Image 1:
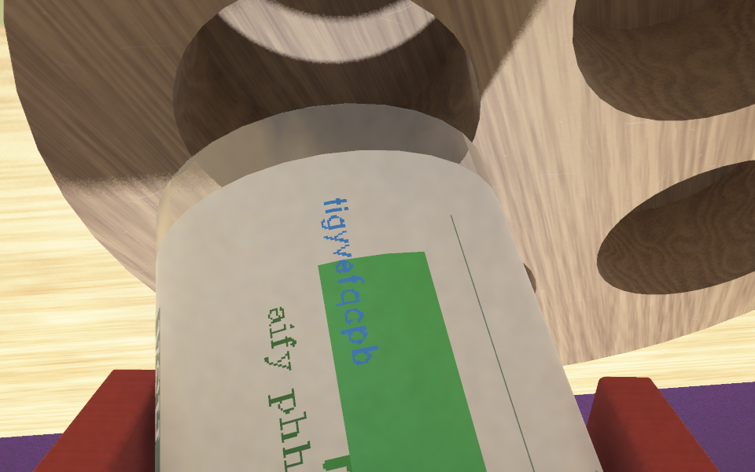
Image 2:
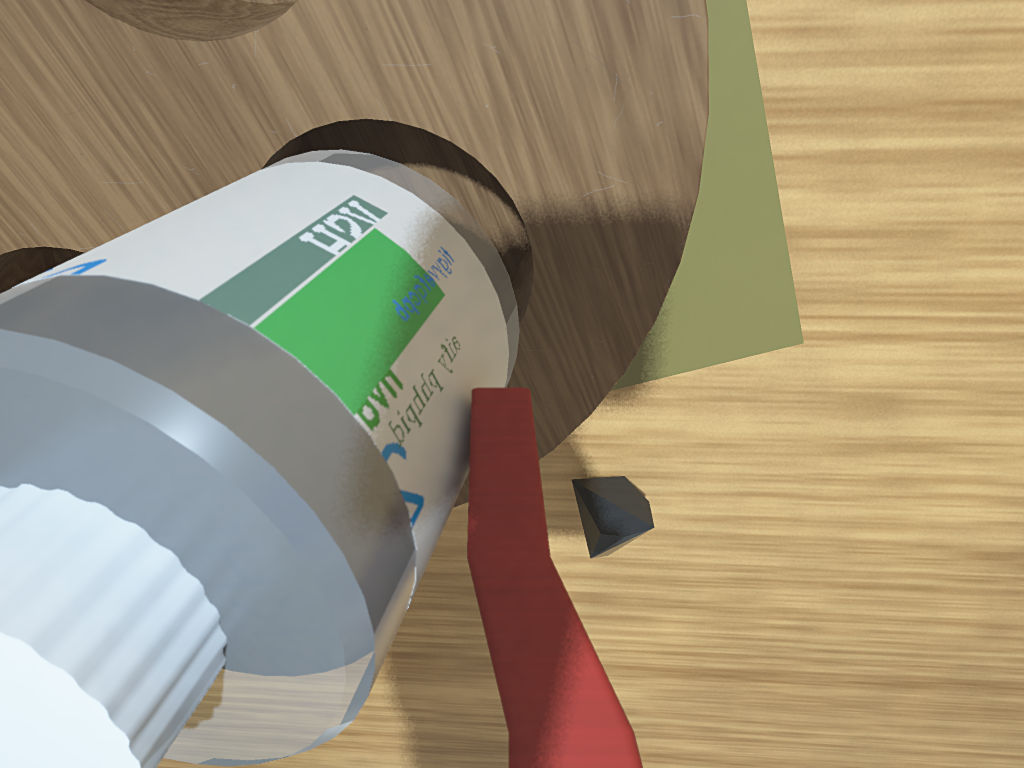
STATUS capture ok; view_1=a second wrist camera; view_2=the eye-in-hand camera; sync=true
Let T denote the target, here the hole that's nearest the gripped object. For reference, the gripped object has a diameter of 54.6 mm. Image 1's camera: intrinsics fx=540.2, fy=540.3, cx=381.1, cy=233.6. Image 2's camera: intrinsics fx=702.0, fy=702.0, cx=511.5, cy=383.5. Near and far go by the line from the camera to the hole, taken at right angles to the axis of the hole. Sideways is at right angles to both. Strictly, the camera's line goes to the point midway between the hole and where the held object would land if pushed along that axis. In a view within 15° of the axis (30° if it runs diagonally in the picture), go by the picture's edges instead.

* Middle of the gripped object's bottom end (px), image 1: [328, 211]
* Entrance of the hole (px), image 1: [330, 126]
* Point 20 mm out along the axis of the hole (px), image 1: [331, 206]
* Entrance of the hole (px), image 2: [388, 267]
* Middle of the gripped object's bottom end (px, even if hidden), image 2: [366, 310]
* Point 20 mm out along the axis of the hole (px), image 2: [363, 323]
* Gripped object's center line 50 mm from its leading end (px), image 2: [192, 494]
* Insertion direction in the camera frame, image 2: [0.08, -0.61, 0.79]
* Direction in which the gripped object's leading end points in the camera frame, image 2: [0.22, -0.50, 0.84]
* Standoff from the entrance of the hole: 19.1 mm
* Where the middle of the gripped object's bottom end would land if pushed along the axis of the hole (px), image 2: [390, 257]
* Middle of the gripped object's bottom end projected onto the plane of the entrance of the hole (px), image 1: [328, 135]
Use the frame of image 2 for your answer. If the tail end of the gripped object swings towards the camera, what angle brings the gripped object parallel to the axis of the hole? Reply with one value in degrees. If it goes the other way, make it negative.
-3
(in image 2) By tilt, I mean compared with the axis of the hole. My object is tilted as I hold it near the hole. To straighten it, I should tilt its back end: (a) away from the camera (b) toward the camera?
a
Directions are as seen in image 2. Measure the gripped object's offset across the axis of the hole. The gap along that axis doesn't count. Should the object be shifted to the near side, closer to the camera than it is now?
No
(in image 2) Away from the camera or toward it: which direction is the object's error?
Toward the camera.
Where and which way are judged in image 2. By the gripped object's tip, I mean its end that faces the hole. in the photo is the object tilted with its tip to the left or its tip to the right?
right
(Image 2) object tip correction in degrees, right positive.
-11
